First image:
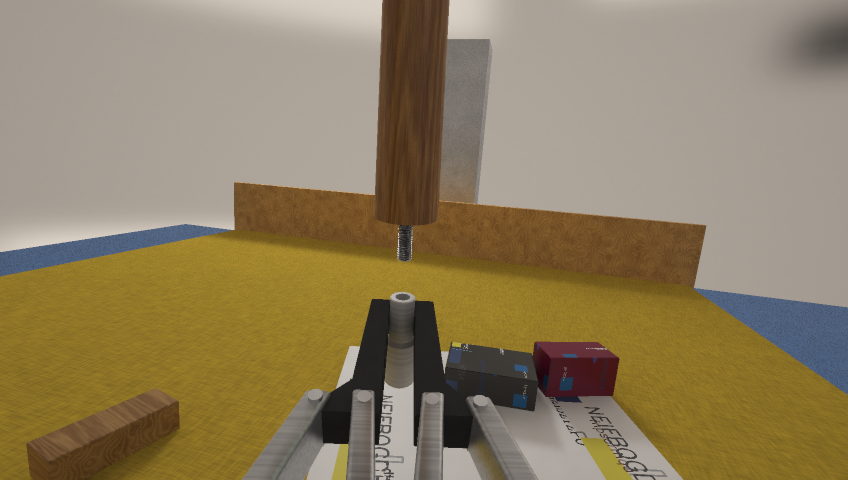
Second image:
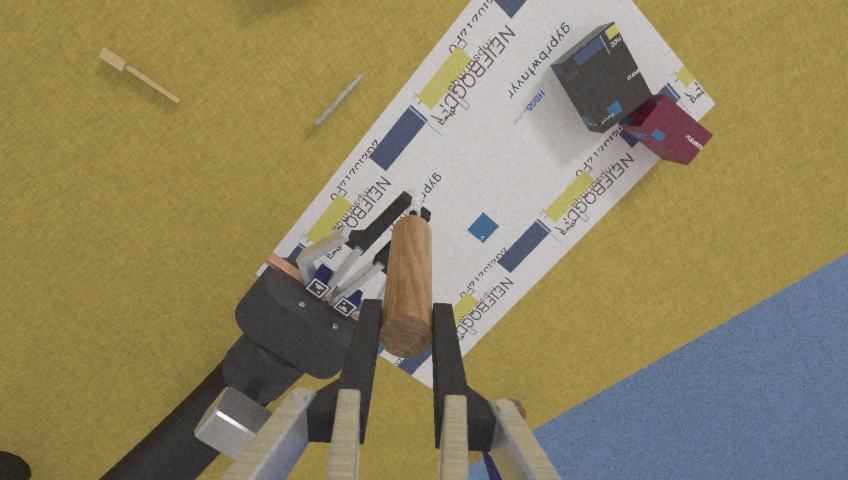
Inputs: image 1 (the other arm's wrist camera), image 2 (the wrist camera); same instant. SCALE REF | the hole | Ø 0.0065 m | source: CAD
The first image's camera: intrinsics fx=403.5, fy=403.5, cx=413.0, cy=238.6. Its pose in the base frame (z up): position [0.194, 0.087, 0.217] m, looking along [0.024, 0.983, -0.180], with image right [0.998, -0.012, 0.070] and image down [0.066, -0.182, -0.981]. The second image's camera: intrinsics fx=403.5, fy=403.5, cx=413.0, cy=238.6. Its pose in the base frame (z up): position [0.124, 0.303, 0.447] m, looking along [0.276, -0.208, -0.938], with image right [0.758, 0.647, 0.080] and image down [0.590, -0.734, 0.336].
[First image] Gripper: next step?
It's lined up and straight, so guide it straight in.
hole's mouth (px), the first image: (402, 296)
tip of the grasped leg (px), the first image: (404, 259)
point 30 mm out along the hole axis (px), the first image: (405, 230)
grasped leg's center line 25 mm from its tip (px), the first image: (406, 201)
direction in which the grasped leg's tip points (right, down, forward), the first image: [-0.05, 0.95, 0.31]
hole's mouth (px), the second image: (413, 214)
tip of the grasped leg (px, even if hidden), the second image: (412, 222)
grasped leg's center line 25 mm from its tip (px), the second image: (411, 237)
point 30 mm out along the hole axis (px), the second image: (412, 230)
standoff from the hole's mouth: 17.3 mm
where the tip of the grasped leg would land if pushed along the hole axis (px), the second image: (413, 214)
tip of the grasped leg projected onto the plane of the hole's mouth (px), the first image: (402, 296)

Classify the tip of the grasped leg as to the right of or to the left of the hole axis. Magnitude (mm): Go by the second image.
0.0 mm
